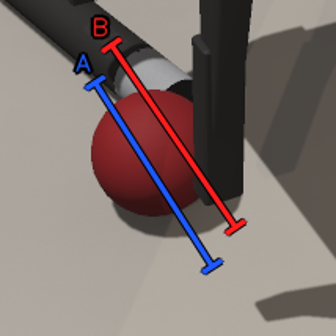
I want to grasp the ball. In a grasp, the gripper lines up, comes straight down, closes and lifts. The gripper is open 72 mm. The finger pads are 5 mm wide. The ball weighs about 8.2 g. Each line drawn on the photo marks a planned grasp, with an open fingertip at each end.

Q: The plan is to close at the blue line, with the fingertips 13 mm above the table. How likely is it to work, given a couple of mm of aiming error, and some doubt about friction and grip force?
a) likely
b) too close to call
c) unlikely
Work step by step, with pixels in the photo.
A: Open fingertips: [95, 82] and [212, 266]
Way in: clear.
The fingers overlap it by 17 mm from their tips.
Width at the pads: 29 mm
Once gripped, the pads press on it head-on.
Weight: about 8.2 g
Center of mass: [154, 153], 2 mm horizontally from the middle of where it's gripped
The pads can hold that.
Answer: a
